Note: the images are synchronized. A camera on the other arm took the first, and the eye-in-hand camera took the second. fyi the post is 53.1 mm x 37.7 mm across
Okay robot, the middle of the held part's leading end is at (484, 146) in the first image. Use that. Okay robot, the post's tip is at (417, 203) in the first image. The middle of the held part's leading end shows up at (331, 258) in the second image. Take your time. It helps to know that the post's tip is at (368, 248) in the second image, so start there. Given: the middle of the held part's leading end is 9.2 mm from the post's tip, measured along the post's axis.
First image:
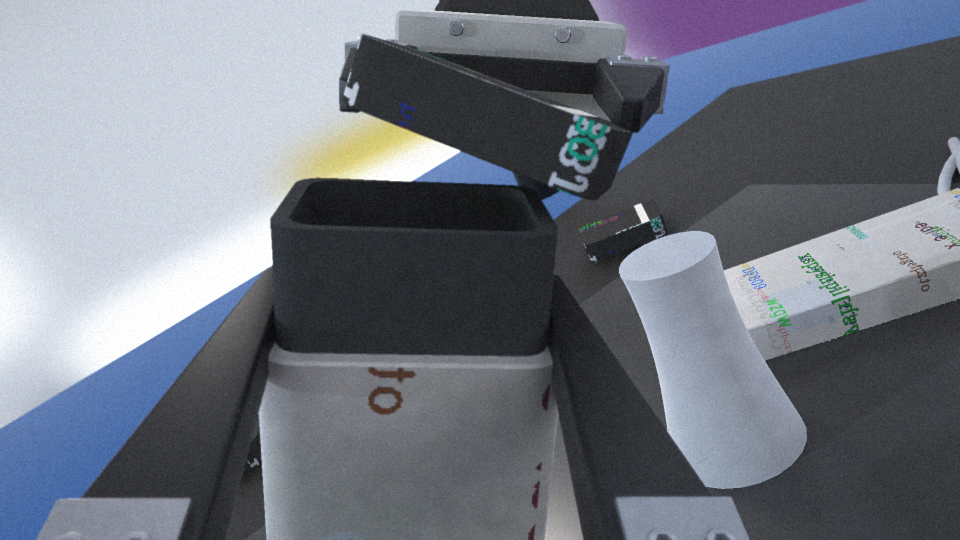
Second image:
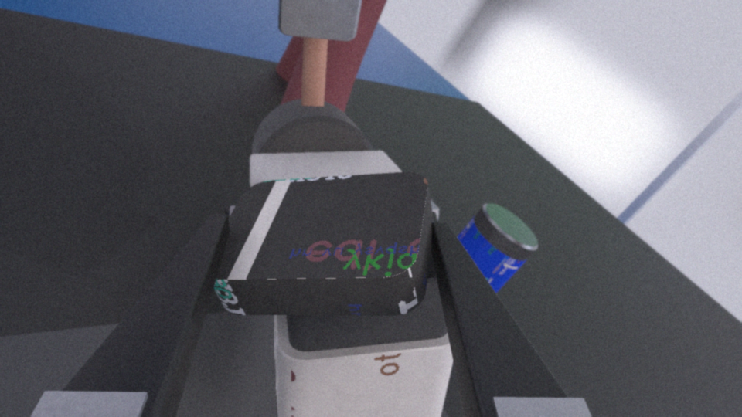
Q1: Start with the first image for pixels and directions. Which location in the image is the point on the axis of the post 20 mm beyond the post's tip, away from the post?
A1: (420, 103)

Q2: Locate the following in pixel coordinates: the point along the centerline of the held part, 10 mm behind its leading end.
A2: (499, 103)

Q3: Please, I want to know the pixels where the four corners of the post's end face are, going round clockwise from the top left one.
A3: (299, 176), (533, 185), (563, 236), (263, 227)

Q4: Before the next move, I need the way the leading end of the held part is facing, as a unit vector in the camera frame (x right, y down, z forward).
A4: [-0.33, 0.90, 0.27]

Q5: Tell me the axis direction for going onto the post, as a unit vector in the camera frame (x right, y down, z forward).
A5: [-0.06, 0.94, 0.35]

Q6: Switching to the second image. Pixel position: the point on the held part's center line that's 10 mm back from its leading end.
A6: (322, 232)

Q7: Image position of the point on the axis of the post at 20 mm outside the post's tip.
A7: (372, 195)

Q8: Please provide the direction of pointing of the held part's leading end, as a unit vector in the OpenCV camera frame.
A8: [0.20, 0.77, 0.61]

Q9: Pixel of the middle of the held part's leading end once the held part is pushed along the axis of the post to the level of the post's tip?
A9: (330, 283)

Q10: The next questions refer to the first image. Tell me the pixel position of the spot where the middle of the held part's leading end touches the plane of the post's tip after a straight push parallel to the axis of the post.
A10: (481, 187)

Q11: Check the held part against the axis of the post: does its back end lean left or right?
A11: Right

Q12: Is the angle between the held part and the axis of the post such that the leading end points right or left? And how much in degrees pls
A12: Left, 16.2°

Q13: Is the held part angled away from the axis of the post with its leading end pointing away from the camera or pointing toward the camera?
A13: Toward

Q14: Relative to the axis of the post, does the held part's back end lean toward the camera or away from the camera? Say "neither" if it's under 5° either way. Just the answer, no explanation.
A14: neither

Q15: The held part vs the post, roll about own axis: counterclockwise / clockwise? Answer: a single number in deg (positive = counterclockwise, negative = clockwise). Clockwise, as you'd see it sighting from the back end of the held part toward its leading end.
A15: -21.6

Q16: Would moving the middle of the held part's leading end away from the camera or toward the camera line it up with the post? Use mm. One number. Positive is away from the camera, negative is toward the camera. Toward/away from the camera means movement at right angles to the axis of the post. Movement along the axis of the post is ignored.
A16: -16.1

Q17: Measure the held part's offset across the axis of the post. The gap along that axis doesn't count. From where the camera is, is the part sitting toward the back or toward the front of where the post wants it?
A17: back

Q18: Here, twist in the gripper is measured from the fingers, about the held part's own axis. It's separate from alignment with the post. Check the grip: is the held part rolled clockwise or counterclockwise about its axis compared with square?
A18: Clockwise
